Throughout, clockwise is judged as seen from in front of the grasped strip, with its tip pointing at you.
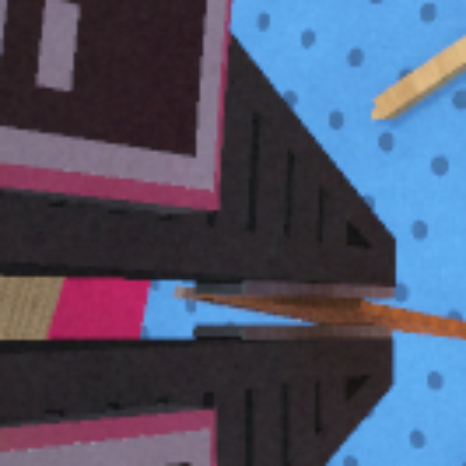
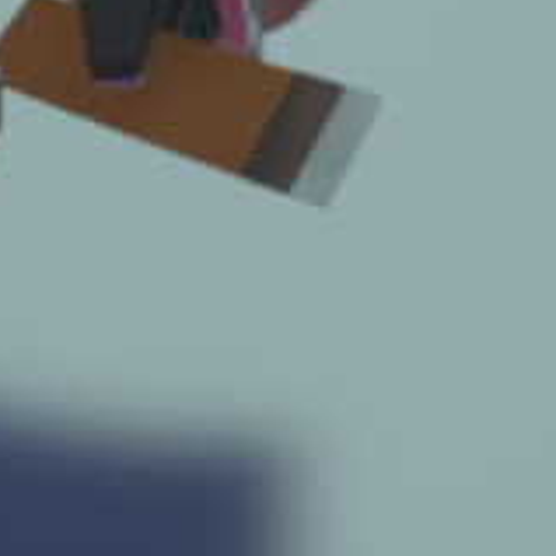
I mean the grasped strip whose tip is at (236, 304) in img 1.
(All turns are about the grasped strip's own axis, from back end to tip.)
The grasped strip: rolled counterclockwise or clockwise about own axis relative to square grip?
counterclockwise
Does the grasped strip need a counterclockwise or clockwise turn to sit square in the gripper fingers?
clockwise
